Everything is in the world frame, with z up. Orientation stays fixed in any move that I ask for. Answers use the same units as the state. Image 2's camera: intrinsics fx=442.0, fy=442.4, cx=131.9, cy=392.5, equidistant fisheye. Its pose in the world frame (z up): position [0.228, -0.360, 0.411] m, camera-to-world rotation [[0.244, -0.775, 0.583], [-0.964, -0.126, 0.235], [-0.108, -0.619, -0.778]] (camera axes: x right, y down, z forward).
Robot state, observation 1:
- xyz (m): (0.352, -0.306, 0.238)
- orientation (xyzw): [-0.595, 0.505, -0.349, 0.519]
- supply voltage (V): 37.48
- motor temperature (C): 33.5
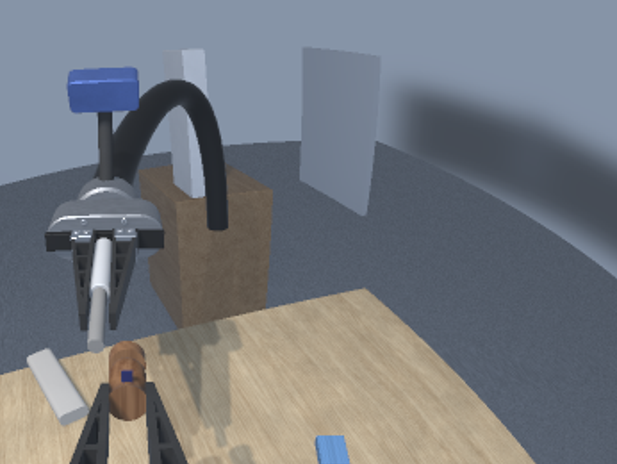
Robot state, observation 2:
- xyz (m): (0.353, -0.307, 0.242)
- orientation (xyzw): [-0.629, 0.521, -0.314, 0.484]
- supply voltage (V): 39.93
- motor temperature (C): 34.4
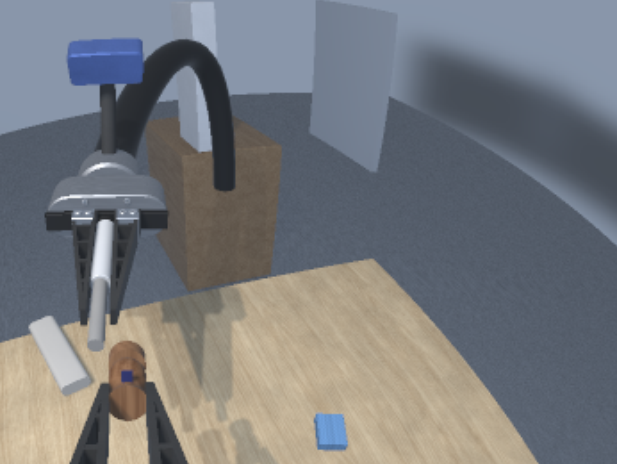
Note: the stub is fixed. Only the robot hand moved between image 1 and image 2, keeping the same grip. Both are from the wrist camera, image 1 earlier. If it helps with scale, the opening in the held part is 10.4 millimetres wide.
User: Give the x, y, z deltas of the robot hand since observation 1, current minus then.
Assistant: (0.001, -0.001, 0.004)

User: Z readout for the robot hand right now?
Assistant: 0.242

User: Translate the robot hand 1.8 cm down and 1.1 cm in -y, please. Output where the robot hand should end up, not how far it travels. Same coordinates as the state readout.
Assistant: (0.353, -0.318, 0.224)
